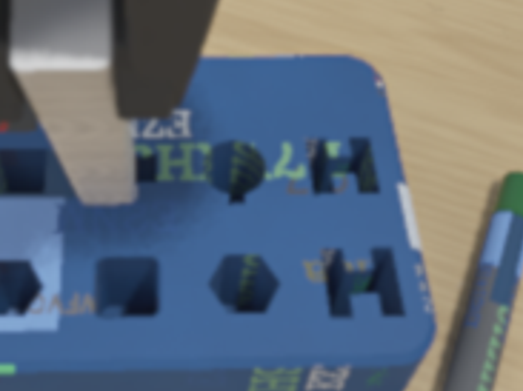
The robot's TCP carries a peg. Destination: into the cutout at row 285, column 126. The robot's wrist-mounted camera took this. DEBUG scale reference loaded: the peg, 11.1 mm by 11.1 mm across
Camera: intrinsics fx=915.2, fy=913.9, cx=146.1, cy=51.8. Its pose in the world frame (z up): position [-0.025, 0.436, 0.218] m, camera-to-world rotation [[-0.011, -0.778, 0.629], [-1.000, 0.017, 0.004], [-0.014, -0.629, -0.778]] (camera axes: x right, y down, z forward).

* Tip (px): (107, 176)
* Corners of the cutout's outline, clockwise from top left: (95, 256), (158, 255), (159, 316), (93, 317)
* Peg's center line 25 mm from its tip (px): (99, 149)
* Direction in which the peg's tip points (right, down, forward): [0.02, 0.33, 0.95]
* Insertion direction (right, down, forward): [0.01, 0.63, 0.78]
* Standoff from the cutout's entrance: 6 mm
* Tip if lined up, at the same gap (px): (125, 272)
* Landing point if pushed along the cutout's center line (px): (109, 190)

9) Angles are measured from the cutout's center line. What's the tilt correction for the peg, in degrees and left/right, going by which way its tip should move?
2° left

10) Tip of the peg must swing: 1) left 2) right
1

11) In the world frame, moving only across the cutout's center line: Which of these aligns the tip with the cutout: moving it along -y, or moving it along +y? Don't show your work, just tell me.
-y

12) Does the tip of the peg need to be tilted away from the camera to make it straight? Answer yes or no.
no

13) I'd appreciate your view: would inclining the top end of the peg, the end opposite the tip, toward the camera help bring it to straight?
No

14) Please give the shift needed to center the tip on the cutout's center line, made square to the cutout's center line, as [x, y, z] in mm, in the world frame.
[-21.4, -3.8, 0.0]

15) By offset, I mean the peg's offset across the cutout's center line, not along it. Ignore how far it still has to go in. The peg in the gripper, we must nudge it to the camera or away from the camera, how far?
To the camera, 22 mm.

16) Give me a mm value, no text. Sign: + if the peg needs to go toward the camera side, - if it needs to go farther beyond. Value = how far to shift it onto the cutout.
22

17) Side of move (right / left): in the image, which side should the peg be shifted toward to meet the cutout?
Right

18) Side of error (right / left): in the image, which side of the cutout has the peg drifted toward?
Left

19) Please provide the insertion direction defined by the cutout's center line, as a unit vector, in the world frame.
[0.00, 0.00, -1.00]

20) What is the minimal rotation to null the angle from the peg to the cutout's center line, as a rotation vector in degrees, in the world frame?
[1, 20, 0]
